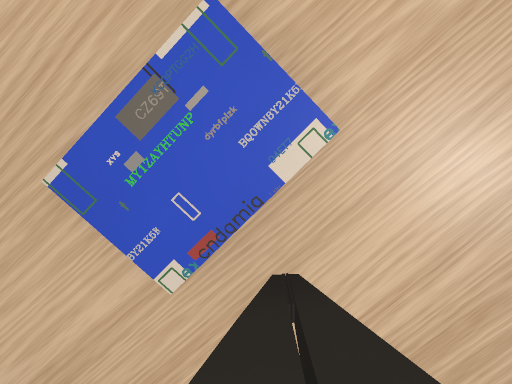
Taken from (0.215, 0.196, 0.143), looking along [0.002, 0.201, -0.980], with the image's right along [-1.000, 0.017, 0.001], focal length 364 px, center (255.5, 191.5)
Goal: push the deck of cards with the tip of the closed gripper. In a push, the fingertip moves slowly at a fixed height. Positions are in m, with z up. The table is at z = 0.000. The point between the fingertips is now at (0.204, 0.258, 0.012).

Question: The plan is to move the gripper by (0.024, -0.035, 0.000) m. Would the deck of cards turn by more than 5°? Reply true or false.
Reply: false

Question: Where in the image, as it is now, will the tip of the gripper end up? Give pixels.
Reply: (221, 193)

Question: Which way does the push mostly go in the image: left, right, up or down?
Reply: up

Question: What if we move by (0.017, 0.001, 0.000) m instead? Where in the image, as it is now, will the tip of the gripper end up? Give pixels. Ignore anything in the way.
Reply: (241, 283)

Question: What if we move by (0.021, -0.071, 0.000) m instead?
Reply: (225, 92)
